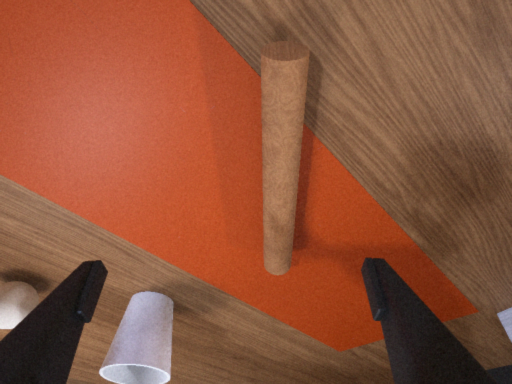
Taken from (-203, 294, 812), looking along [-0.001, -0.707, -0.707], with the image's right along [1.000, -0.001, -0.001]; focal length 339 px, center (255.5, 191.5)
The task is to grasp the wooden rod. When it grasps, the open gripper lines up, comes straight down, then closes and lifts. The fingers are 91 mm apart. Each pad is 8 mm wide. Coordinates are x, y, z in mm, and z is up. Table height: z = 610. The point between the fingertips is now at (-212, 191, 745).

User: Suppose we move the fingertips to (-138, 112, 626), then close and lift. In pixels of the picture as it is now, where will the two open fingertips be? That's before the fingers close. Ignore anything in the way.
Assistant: (282, 188) and (401, 187)

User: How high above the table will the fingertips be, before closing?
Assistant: 16 mm

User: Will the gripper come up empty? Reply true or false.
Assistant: true

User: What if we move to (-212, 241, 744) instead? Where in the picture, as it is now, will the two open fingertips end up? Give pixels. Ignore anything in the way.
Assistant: (43, 152) and (406, 147)

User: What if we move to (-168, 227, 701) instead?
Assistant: (228, 108) and (474, 104)

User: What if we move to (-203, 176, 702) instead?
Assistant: (162, 206) and (353, 203)

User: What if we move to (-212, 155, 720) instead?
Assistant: (144, 260) and (333, 258)
